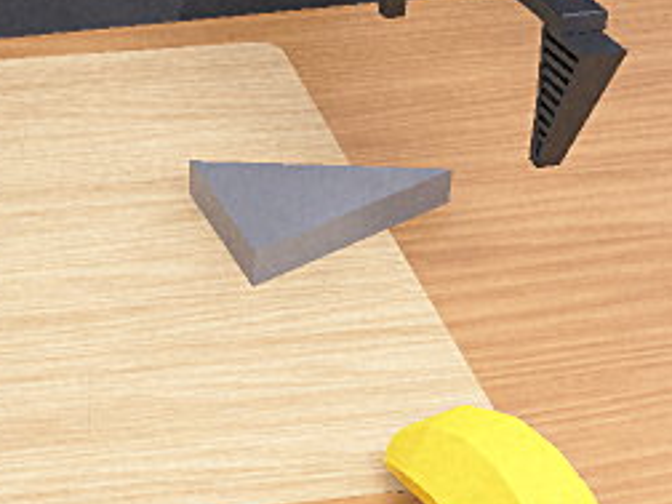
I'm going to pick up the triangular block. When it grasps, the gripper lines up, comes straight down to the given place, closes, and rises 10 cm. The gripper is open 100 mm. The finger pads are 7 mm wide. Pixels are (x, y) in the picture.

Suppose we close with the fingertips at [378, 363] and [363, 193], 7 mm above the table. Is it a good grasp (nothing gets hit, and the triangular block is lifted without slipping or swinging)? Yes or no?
No
